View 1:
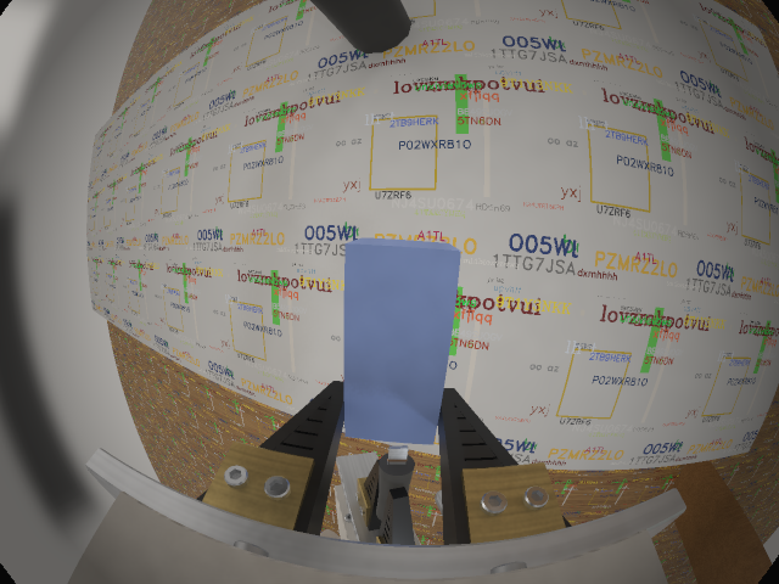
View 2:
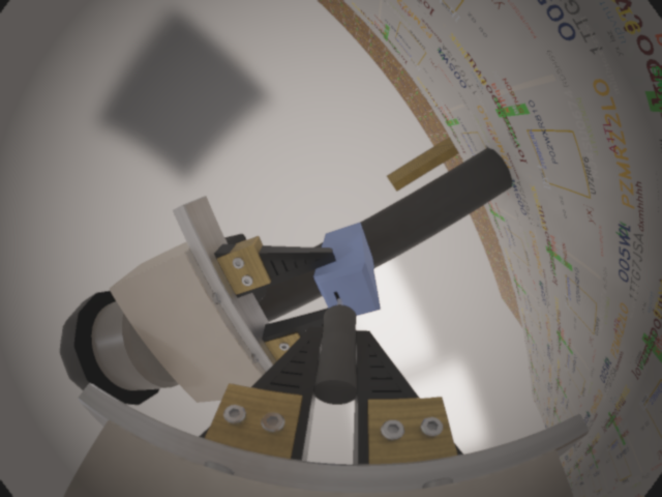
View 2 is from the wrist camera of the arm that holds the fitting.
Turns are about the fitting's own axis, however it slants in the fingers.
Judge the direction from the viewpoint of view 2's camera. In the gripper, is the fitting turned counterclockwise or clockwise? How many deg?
Counterclockwise, 14 deg
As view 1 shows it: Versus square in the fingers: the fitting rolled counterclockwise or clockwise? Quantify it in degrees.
Clockwise, 14 deg
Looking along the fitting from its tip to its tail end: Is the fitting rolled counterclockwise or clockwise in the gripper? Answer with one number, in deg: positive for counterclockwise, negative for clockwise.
-14
